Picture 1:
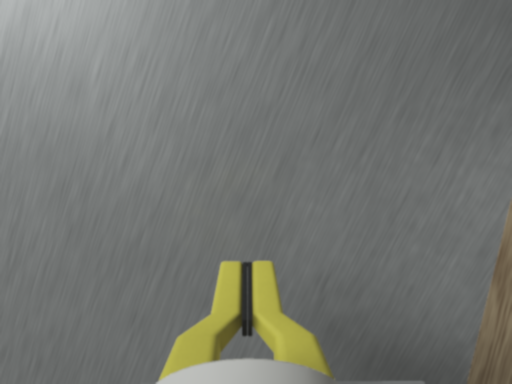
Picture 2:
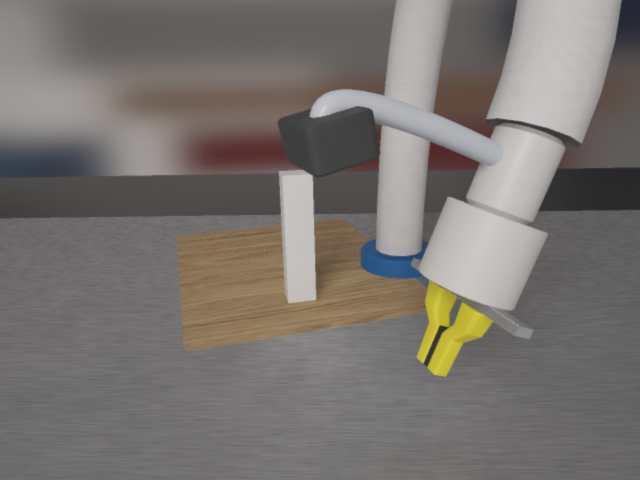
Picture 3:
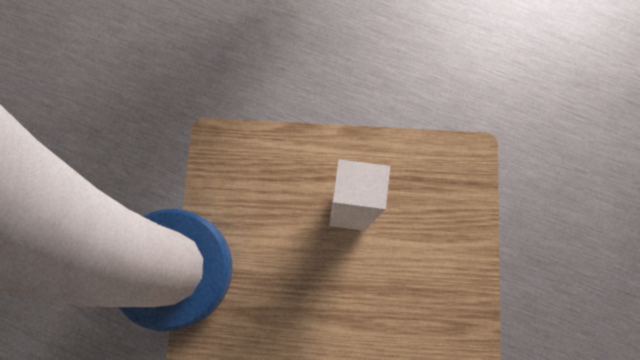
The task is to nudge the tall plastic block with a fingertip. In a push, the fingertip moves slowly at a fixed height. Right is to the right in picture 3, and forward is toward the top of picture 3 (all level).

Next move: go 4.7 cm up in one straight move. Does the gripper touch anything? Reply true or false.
false
